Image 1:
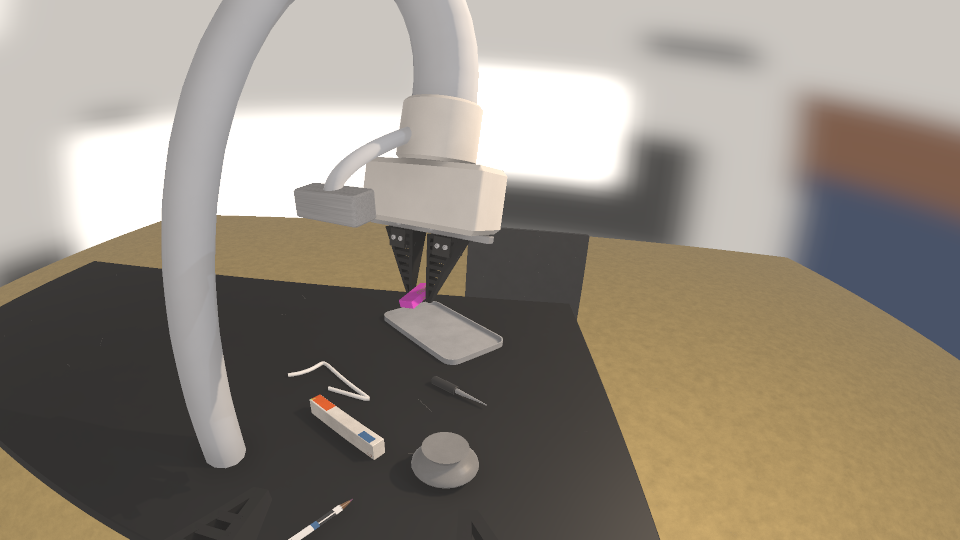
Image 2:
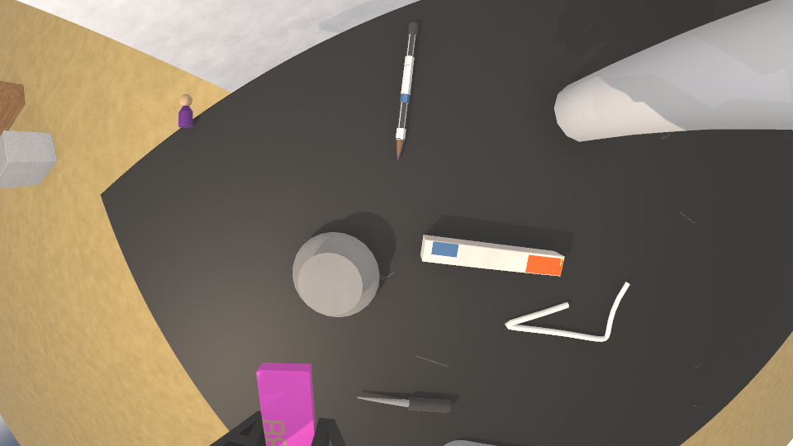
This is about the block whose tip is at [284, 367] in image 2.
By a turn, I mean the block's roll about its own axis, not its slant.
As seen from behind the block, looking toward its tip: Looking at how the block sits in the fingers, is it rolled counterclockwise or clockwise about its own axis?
clockwise
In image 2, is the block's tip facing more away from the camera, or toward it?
toward
